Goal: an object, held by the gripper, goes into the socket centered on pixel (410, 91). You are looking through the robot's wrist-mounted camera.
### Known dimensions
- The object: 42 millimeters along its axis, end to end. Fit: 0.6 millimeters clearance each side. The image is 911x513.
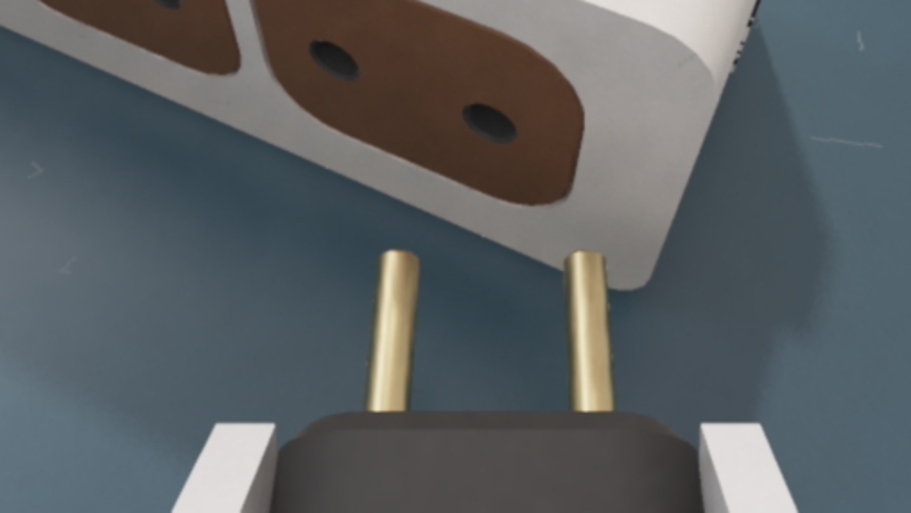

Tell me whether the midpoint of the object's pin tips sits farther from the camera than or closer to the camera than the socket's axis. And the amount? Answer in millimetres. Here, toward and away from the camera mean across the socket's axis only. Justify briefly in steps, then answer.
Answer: Tip at (491, 256), socket at (410, 91)
Gap along the axis ≈ 11.1 mm
Pushed straight in, it lands at (534, 171)
Its miss has a component of 7.6 px farther from the camera
Scale that way ≈ 4.61 px/mm
Offset = 7.6 / 4.61 = 1.6 mm
=> farther, 1.6 mm

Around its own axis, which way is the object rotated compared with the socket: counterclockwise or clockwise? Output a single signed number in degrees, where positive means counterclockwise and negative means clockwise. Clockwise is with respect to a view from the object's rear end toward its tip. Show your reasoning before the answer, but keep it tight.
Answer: Across its tip, its midline runs from (378, 256) to (604, 256)
Matched to the socket, that would run from (378, 254) to (604, 259)
So it's rolled about 3° counterclockwise
=> 3

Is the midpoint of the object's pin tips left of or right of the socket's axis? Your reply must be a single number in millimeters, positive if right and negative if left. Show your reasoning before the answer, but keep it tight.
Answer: Tip at (491, 256), socket at (410, 91)
Gap along the axis ≈ 11.1 mm
Pushed straight in, it lands at (534, 171)
Its miss has a component of 147.9 px right
Scale that way ≈ 9.17 px/mm
Offset = 147.9 / 9.17 = 16.1 mm
=> 16.1

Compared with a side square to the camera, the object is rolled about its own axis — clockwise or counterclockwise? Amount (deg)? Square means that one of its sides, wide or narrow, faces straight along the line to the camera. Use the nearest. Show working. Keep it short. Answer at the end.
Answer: Across its tip, its midline runs from (378, 256) to (604, 256)
Square to the camera, that would run from (378, 255) to (604, 257)
So it's rolled about 1° counterclockwise
=> counterclockwise, 1 degree
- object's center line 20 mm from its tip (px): (488, 466)
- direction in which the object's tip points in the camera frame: [0.00, -0.77, 0.64]
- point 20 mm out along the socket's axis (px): (311, 244)
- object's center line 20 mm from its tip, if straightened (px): (397, 443)
